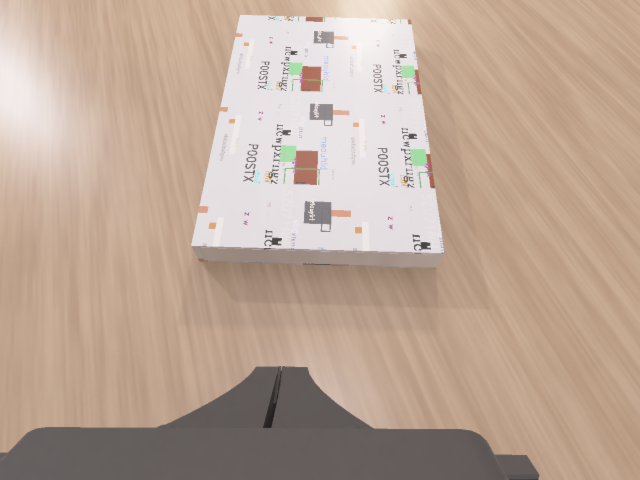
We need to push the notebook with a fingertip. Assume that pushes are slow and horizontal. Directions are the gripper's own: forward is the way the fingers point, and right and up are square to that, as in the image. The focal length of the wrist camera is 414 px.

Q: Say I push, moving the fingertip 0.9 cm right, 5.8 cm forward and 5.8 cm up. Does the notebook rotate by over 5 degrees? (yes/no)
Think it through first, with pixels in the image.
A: The push goes from (282, 374) to (315, 167).
In the image, it goes mostly up.
The center of mass is at (322, 121).
The push's line passes through the center of mass.
Pushing up, through the center of mass, slides it with almost no turn.
Answer: no

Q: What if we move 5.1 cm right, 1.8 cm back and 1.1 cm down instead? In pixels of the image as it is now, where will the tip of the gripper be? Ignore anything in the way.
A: (465, 448)

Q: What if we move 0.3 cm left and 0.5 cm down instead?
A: (273, 389)
